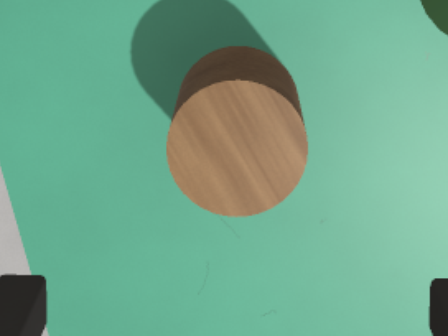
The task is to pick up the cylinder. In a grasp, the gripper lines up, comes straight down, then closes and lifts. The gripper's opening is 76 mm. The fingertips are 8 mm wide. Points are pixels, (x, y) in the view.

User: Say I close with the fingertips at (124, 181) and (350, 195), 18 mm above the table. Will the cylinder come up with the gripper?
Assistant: No
